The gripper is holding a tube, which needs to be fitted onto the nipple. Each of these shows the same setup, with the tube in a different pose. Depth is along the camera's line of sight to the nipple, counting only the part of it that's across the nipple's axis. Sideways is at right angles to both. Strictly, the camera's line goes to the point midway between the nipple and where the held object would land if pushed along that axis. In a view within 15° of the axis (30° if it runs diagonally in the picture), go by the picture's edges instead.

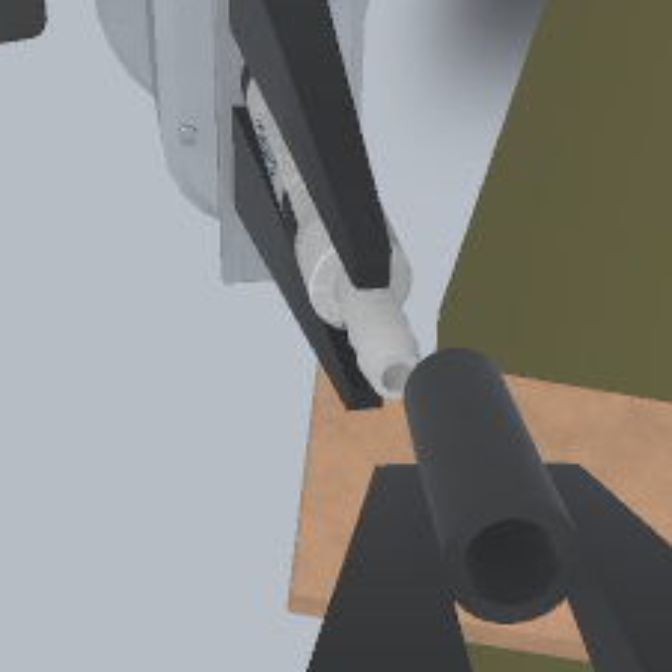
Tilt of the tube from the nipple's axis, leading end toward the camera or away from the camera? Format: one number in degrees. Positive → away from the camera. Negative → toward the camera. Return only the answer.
16
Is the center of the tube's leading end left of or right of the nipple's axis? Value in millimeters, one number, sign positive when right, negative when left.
6.2

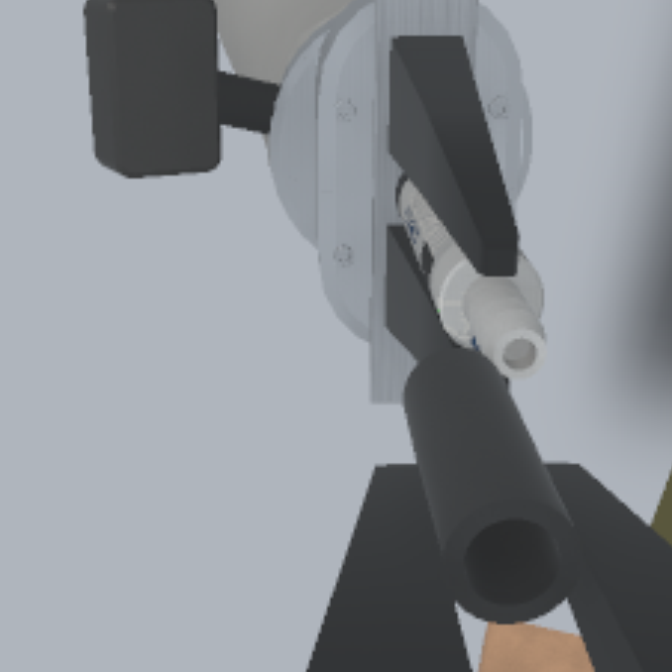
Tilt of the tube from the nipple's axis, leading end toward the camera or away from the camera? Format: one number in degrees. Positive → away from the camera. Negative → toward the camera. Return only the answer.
0
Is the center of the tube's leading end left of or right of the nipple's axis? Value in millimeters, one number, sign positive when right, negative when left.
-10.5

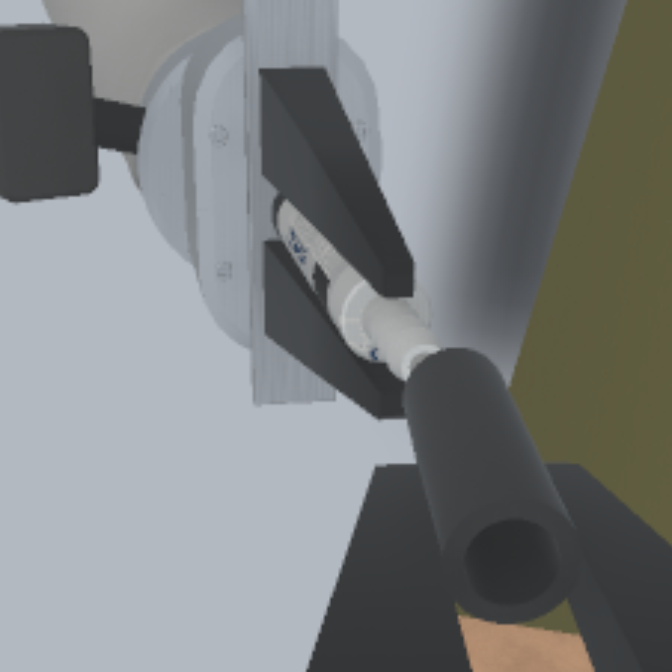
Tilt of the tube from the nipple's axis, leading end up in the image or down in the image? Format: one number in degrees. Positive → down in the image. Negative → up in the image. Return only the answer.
0
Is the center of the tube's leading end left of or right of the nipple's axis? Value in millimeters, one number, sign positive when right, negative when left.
-2.5

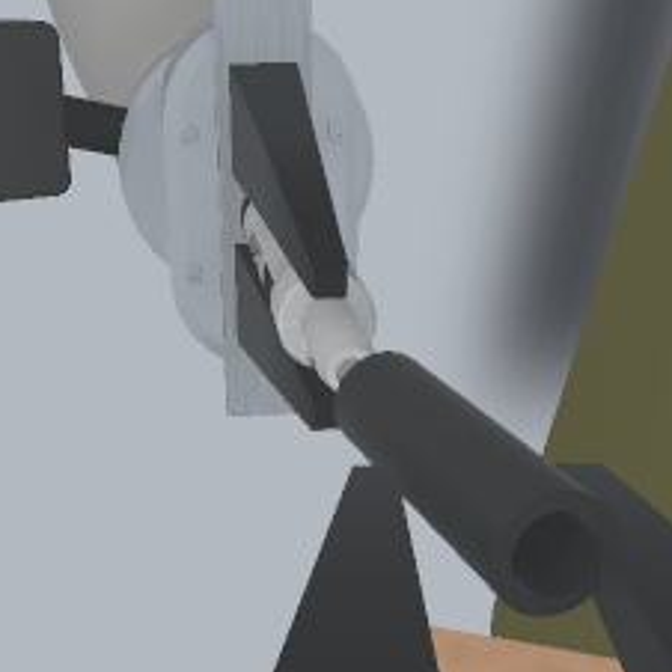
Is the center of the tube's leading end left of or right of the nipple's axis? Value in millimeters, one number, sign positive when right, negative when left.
2.1

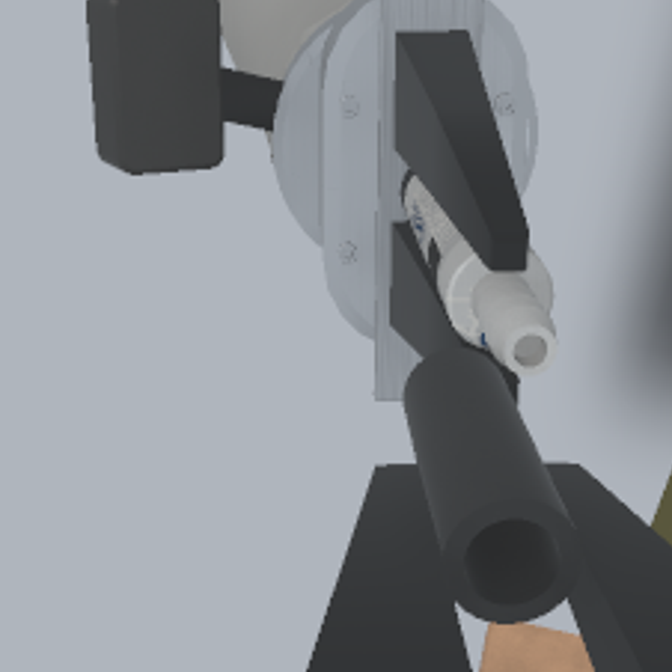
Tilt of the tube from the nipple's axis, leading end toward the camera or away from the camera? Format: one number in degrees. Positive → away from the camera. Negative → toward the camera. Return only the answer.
0
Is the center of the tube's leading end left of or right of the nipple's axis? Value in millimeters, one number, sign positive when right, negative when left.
-11.9

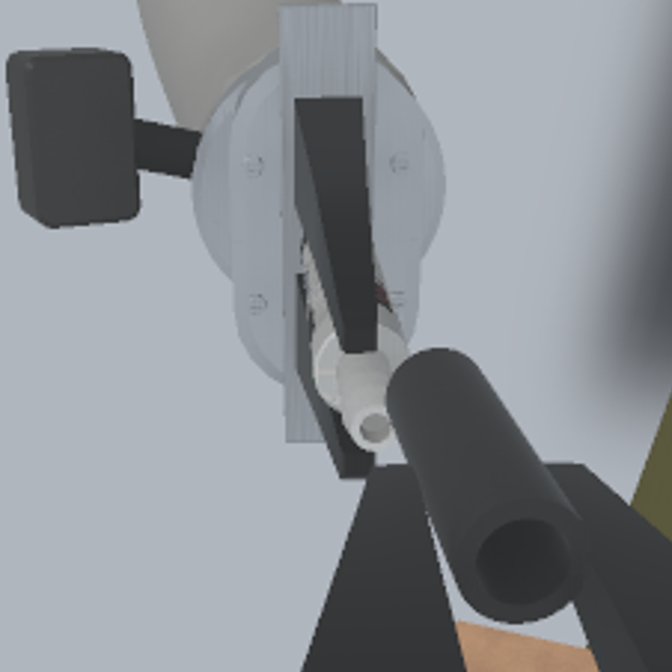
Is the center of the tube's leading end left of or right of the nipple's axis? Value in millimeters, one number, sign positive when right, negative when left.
9.5

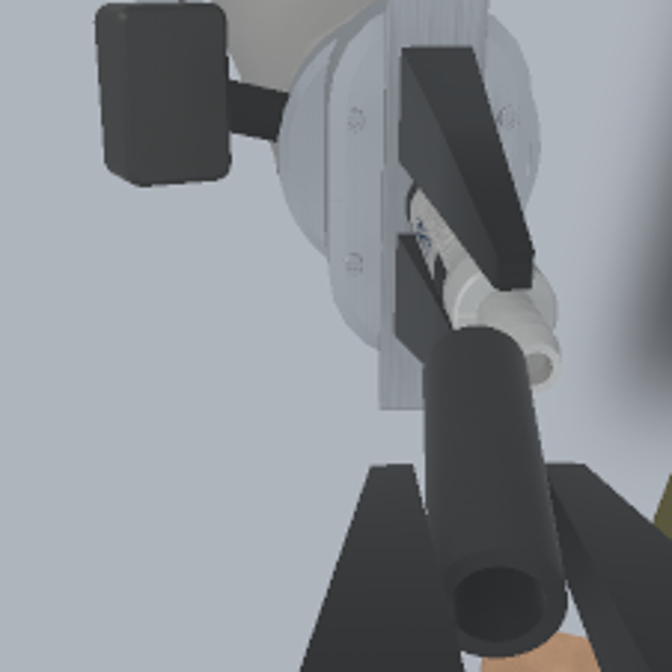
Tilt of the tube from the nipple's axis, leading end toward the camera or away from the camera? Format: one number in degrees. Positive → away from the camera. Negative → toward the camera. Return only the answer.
-7
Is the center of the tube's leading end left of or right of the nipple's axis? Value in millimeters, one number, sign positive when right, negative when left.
-7.6

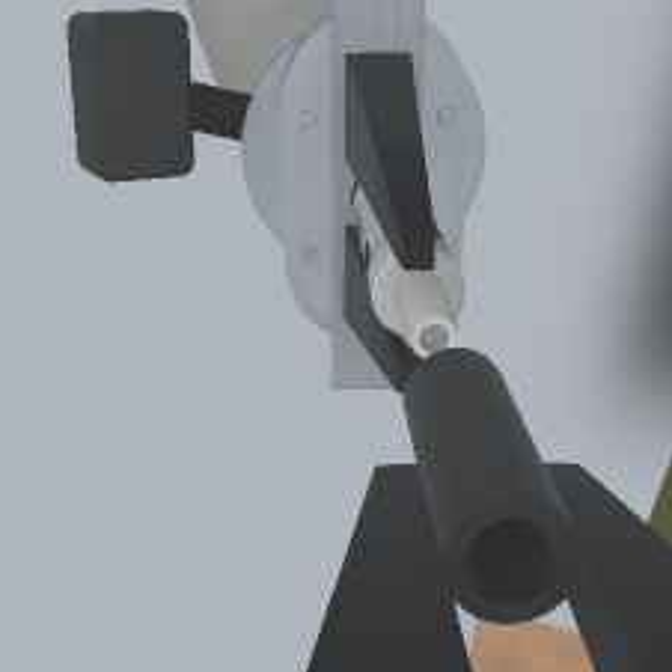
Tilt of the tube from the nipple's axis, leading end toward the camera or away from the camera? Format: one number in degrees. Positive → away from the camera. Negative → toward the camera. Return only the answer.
0
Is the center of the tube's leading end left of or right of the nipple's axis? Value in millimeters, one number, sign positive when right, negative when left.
0.0
